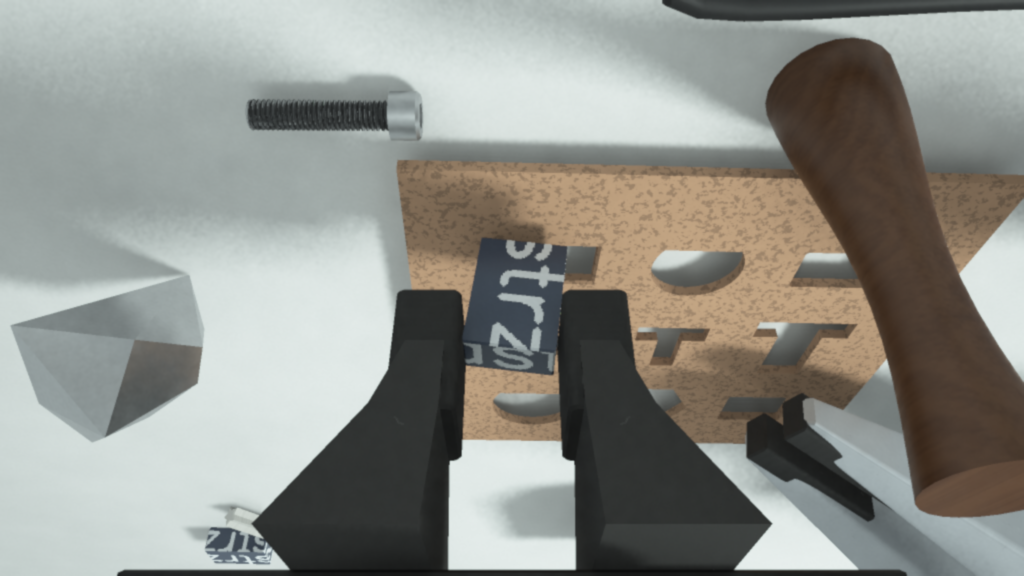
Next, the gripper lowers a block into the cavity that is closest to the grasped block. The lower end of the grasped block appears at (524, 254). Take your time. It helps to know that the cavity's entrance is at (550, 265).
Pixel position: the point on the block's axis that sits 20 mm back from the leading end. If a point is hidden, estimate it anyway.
(510, 347)
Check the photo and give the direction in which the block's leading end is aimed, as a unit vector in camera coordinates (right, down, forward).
[0.13, -0.83, 0.54]
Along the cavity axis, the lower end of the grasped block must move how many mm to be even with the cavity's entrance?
3 mm
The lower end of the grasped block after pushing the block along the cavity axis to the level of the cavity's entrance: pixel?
(524, 244)
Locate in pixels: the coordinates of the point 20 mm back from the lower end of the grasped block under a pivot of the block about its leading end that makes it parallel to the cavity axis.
(525, 344)
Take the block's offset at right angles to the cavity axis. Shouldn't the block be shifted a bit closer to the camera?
No
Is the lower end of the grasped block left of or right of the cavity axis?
Left
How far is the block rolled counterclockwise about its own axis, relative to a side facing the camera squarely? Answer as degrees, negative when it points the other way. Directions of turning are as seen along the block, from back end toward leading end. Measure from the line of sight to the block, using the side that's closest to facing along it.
4
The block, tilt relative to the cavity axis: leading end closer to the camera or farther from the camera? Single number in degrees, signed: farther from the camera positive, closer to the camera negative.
-4
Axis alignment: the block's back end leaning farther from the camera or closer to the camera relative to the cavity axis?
Farther
